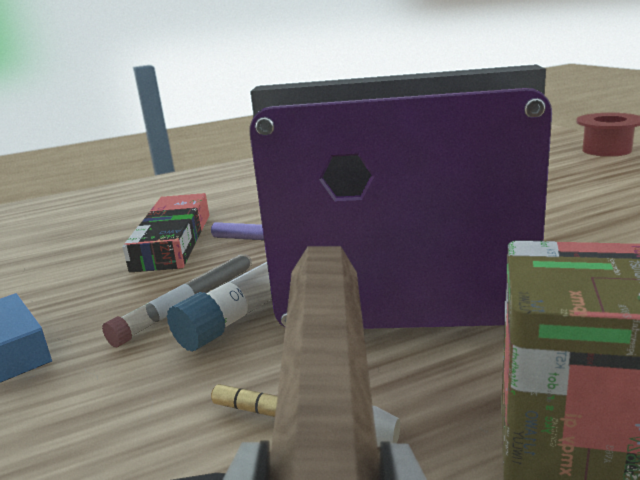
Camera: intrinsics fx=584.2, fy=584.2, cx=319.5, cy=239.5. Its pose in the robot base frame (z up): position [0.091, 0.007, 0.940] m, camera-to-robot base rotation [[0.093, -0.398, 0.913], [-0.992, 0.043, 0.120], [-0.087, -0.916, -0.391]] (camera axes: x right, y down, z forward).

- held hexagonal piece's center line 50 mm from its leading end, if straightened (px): (297, 406)
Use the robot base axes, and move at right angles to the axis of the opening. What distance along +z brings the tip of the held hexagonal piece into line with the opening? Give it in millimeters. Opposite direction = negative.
6.9
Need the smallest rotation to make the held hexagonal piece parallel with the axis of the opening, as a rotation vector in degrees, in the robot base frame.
[0, 0, -5]
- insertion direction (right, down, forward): [0.09, -0.40, 0.91]
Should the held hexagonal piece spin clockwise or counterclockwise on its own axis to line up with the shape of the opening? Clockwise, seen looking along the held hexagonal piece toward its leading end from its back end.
counterclockwise
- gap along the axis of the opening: 52.3 mm
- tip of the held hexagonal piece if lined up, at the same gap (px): (335, 244)
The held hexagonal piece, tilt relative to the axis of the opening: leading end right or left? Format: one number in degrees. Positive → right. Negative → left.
-5
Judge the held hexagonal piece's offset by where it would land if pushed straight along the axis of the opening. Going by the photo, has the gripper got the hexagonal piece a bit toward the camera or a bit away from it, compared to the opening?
A bit away from the camera, 7.5 mm.
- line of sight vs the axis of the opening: 18 deg
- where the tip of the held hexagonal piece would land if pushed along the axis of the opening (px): (338, 198)
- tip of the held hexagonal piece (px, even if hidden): (324, 270)
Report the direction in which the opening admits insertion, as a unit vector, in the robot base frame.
[1.00, 0.00, 0.00]
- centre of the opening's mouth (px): (346, 177)
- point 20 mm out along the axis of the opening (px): (343, 198)
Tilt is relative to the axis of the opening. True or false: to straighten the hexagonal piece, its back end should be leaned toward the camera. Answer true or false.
false
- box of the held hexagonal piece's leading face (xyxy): [297, 247, 351, 293]
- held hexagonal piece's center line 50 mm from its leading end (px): (324, 403)
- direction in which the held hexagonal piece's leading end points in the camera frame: [0.01, -0.39, 0.92]
